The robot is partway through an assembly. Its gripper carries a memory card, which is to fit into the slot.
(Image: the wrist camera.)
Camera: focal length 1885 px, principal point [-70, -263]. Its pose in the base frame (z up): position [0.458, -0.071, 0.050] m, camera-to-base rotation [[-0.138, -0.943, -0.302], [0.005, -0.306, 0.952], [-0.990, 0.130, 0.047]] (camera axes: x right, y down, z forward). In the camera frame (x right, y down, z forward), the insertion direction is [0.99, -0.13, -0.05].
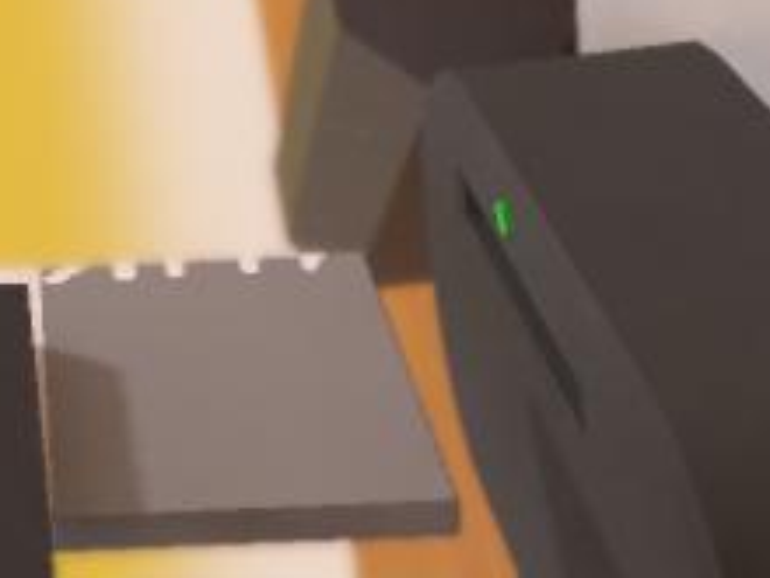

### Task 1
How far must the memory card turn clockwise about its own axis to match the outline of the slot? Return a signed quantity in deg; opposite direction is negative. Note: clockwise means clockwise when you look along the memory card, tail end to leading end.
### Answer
0.4

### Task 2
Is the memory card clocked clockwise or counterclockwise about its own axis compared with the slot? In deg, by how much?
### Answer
counterclockwise, 0.4 degrees

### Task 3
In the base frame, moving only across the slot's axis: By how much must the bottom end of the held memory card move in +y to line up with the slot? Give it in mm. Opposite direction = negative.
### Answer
8.5

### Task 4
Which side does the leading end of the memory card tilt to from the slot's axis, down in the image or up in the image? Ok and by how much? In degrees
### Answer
down, 3.7 degrees

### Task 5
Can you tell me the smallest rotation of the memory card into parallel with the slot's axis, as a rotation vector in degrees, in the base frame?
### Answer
[1, -4, 0]

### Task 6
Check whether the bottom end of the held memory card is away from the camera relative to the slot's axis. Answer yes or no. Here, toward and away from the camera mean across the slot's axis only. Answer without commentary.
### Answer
no

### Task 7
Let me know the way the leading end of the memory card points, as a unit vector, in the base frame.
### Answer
[-0.07, -0.02, -1.00]

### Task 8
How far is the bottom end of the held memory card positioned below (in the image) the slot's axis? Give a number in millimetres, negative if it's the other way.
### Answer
4.0

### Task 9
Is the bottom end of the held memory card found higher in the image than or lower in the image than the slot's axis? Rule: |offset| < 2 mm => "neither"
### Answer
lower

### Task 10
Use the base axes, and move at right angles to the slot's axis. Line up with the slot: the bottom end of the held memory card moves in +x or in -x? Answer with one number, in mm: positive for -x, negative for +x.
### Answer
1.4

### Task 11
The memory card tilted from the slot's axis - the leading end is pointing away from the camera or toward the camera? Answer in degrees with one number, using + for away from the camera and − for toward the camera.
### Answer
1.4

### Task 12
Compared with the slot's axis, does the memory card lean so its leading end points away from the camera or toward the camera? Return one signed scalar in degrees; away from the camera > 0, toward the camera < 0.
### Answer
1.4

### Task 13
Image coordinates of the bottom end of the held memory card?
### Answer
[407, 378]

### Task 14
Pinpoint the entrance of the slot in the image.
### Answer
[512, 292]

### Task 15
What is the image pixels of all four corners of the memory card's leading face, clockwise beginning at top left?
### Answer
[364, 251], [460, 499], [460, 536], [365, 282]

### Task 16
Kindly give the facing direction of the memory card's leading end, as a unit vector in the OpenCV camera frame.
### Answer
[1.00, -0.06, -0.04]

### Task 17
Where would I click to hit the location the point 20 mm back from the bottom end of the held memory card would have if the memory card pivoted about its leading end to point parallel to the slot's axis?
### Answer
[46, 419]

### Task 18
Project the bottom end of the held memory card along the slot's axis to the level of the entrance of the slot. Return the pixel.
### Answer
[556, 361]
